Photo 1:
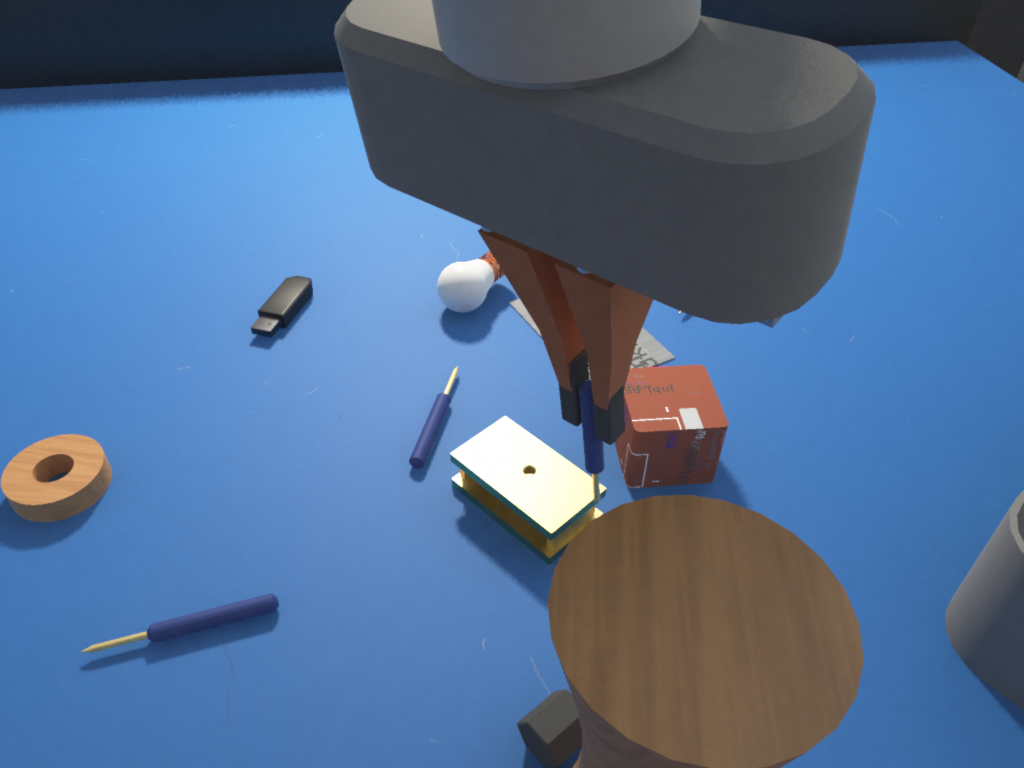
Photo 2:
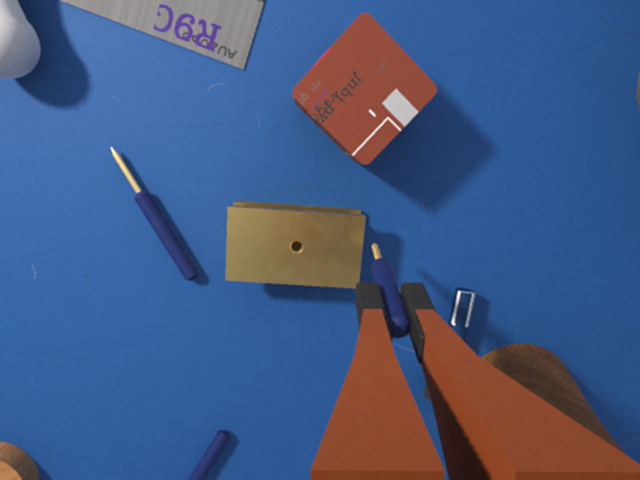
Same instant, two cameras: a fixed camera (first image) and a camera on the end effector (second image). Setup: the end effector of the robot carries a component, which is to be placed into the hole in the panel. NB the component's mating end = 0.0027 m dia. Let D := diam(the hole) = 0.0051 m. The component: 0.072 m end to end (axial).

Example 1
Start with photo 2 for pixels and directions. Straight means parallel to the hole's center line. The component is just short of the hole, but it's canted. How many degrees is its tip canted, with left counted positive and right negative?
-2°
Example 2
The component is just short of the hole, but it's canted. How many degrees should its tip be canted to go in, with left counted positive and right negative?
+2°
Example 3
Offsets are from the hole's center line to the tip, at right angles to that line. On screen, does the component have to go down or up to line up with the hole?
Down
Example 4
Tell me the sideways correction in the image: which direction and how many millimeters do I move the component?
Left, 34.3 mm
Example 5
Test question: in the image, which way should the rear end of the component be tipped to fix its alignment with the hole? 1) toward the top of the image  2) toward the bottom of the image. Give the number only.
1
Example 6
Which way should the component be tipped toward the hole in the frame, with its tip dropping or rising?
dropping
